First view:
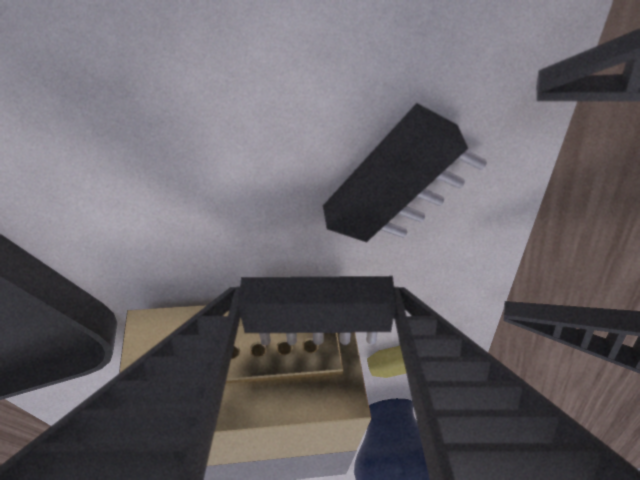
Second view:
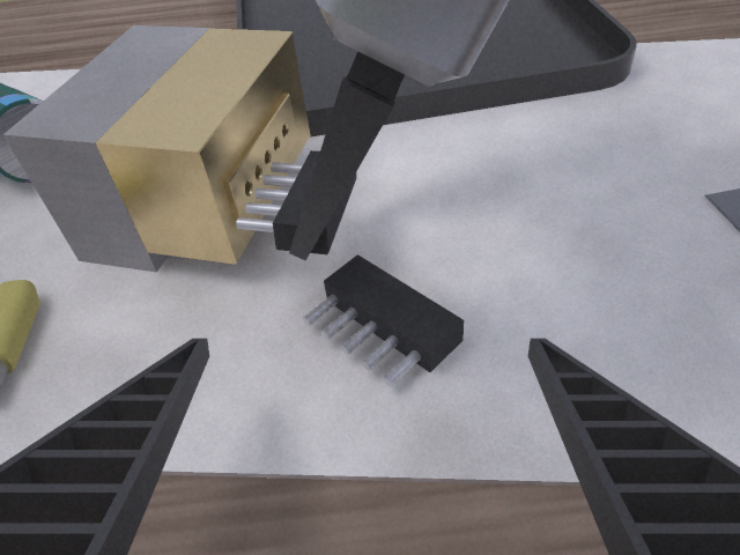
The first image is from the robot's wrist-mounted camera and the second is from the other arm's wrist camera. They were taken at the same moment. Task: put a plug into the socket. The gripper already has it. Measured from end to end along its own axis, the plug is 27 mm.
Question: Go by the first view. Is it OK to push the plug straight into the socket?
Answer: No. Tilt the plug's rear end 5° right and 2° toward the camera, pivoting on its leading end. Roll it 7° counterclockwise, as seen from its rear end. Move the plug 18 mm left and 2 mm toward the camera. Then guide it straight in.
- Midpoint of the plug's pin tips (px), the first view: (318, 340)
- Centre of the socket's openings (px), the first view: (258, 349)
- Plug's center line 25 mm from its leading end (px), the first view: (317, 293)
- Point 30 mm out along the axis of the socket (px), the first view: (256, 297)
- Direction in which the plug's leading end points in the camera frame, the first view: [0.01, 0.66, 0.75]
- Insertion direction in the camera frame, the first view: [-0.08, 0.63, 0.78]
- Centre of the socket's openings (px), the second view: (268, 157)
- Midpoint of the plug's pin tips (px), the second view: (256, 193)
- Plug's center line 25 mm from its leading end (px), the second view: (337, 200)
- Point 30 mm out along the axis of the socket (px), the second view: (357, 165)
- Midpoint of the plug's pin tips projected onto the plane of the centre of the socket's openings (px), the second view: (245, 192)
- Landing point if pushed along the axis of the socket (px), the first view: (317, 345)

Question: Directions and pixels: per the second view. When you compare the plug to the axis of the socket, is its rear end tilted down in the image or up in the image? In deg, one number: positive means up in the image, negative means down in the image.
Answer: +1
